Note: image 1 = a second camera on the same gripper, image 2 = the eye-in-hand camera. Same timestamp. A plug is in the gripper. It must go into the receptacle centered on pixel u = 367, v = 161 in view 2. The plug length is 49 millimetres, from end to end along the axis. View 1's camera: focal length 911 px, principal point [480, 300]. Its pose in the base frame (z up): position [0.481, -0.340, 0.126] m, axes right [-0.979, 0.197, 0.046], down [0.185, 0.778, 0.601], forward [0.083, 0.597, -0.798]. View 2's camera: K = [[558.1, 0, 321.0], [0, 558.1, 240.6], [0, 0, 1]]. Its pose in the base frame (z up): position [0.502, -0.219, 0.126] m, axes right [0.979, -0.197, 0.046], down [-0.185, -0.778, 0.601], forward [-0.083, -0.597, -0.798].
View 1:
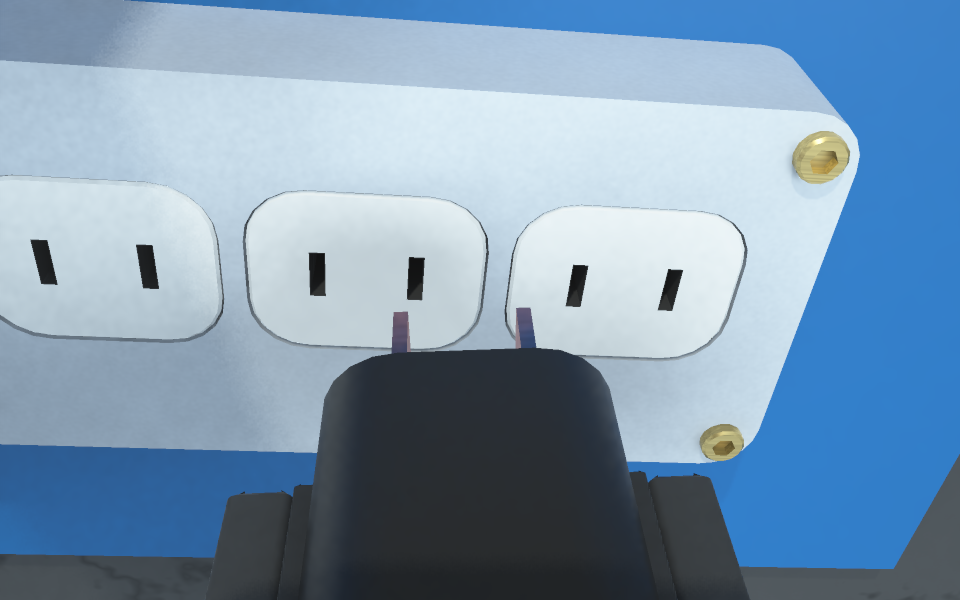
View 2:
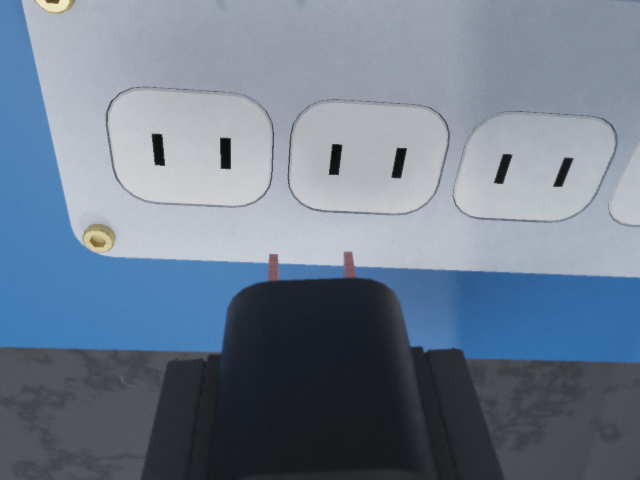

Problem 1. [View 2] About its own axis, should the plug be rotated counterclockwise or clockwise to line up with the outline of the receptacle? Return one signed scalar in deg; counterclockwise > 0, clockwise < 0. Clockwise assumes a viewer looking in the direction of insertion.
-6

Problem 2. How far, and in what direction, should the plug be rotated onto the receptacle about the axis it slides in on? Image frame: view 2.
6 degrees clockwise

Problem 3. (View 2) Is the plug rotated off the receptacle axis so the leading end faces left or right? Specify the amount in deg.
0°

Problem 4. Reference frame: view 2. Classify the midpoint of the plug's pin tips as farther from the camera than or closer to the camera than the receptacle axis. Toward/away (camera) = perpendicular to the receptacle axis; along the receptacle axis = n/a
Farther

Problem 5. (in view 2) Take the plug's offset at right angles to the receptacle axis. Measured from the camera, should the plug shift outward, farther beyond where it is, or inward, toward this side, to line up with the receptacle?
Inward

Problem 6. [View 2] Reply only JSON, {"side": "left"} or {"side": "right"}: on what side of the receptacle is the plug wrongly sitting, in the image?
{"side": "left"}

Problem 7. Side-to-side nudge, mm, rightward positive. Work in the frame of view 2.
13 mm
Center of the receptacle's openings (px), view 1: [366, 276]
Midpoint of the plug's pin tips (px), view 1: [462, 331]
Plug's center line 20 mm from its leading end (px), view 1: [469, 473]
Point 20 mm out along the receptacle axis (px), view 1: [357, 380]
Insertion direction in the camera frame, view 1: [-0.05, -0.60, 0.80]
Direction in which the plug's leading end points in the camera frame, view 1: [-0.05, -0.60, 0.80]
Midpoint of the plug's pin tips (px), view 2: [311, 265]
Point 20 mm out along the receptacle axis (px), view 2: [380, 219]
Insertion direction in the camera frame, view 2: [-0.05, -0.60, 0.80]
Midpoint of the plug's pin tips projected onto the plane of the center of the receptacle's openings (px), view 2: [307, 197]
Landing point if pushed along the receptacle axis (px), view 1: [457, 221]
